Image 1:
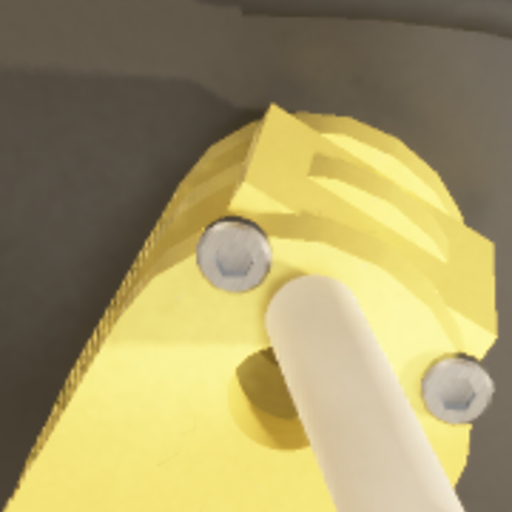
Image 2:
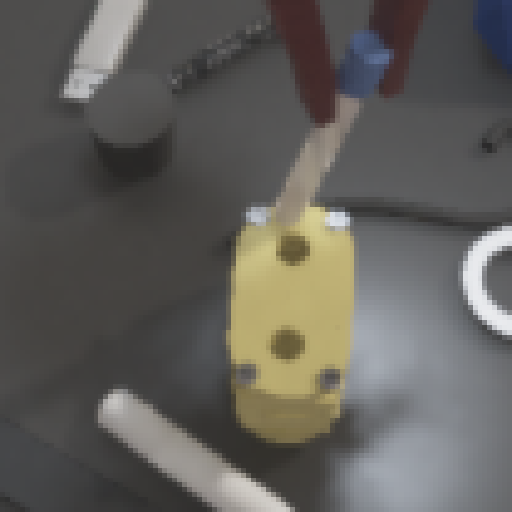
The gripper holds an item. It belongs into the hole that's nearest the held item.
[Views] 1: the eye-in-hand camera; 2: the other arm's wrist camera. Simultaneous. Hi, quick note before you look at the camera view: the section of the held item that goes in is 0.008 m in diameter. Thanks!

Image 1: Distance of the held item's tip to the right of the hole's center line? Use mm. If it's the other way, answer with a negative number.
0.8

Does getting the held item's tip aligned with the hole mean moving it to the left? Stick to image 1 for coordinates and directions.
Yes

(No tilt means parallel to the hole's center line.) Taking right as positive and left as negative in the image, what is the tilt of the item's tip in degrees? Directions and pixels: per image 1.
-14°

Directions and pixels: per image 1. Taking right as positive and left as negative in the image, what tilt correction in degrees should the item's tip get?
14°

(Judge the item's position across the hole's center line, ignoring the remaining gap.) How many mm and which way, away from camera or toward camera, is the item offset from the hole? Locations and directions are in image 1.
9.2 mm toward the camera.
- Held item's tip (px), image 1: (311, 315)
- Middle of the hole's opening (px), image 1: (283, 399)
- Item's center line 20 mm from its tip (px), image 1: (358, 420)
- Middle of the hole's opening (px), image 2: (292, 249)
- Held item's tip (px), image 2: (286, 216)
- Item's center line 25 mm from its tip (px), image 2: (311, 166)
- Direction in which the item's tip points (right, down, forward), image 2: [-0.24, 0.36, 0.90]
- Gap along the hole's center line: 2.7 mm
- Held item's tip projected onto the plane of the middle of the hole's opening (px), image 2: (286, 220)
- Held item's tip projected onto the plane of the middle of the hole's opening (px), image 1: (313, 304)
